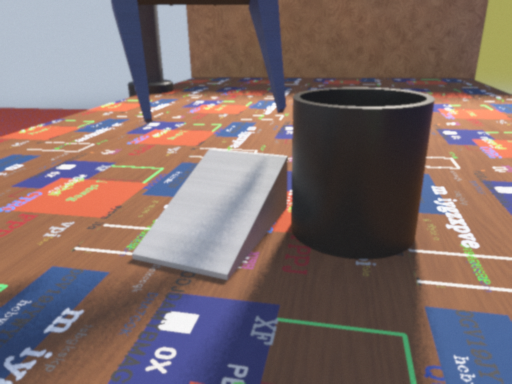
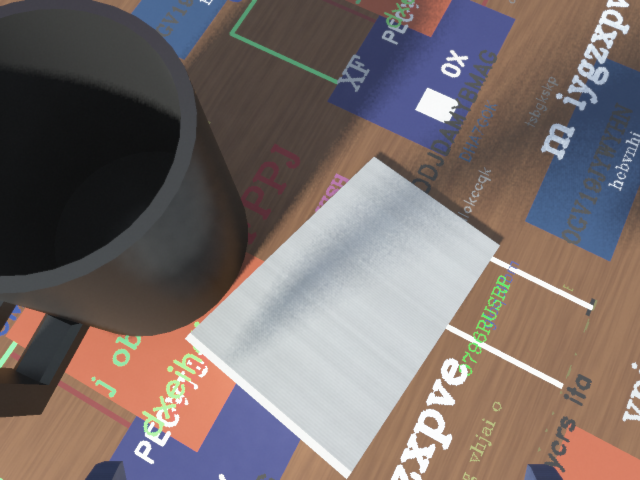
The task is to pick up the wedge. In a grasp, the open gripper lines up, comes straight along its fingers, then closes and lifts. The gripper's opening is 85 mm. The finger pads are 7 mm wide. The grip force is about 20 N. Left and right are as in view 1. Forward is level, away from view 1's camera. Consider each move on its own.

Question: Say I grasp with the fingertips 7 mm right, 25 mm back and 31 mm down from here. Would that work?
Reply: No

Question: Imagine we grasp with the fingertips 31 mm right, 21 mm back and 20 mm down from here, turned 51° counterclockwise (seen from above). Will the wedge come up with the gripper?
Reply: No
